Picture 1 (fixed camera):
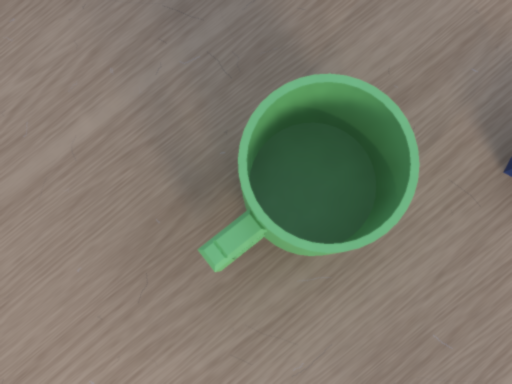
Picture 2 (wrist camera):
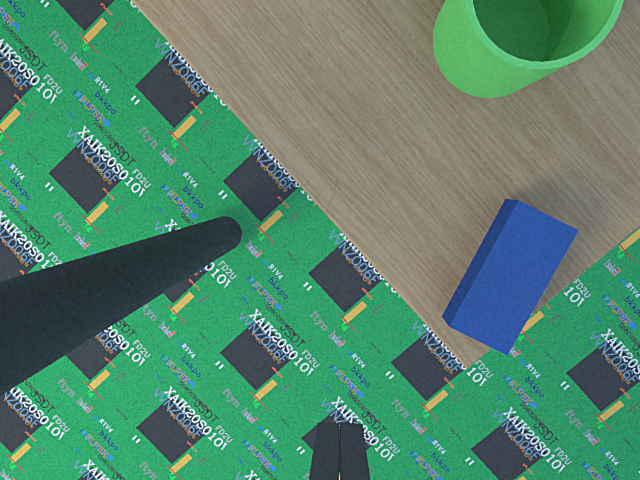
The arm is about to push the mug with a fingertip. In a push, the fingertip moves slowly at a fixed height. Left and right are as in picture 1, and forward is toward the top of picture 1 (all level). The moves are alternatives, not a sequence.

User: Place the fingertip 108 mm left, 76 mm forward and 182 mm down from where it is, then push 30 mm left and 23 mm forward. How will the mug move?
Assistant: It slides, and turns counterclockwise by about 15° (seen from above).

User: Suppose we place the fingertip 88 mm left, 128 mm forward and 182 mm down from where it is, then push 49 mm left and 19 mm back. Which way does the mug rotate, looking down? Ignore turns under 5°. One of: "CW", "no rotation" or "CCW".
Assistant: no rotation

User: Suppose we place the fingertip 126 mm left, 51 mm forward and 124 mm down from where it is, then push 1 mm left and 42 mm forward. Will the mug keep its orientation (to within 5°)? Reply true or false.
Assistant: false

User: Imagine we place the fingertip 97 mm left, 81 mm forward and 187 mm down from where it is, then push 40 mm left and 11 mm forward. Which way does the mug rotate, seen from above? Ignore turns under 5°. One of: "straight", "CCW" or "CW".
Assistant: straight

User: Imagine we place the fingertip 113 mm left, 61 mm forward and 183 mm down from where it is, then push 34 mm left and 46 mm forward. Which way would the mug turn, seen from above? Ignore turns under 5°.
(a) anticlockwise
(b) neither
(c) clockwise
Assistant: a
